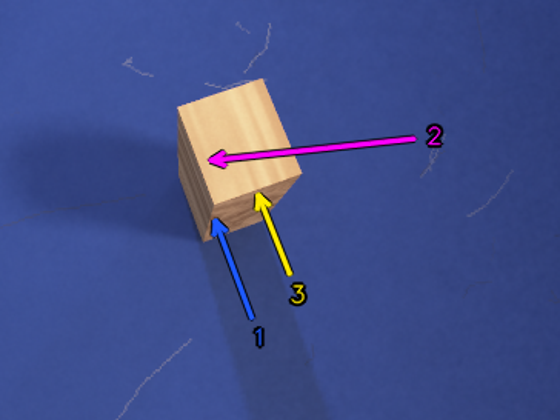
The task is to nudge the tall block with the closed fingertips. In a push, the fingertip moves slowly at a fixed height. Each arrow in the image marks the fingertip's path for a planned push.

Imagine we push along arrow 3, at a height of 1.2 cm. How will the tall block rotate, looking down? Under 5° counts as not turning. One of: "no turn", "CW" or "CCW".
CCW
